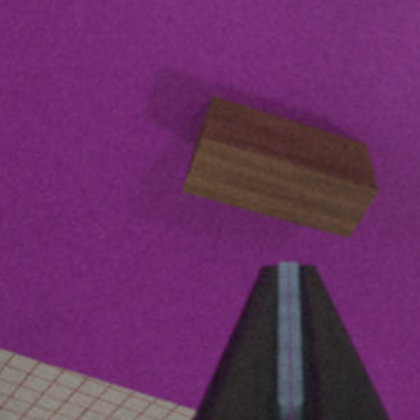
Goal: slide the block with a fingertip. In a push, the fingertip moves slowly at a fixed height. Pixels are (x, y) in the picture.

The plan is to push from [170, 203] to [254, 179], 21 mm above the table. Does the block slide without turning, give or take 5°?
No
